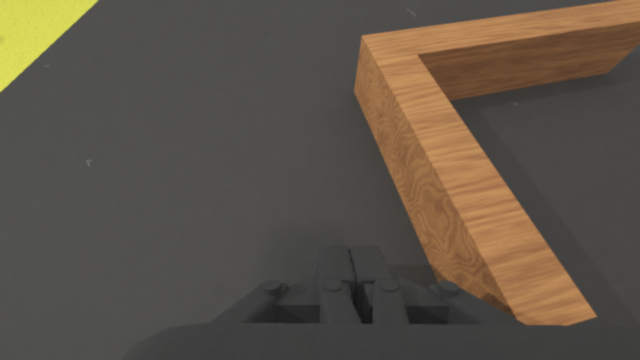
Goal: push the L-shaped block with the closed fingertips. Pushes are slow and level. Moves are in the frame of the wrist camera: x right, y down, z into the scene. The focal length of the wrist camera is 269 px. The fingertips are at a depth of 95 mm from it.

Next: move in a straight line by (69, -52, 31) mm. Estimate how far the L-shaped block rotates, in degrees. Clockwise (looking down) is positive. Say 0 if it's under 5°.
-28

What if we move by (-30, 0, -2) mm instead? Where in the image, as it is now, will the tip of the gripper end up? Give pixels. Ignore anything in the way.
(262, 269)

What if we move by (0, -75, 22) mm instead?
(342, 78)

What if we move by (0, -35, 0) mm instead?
(348, 167)
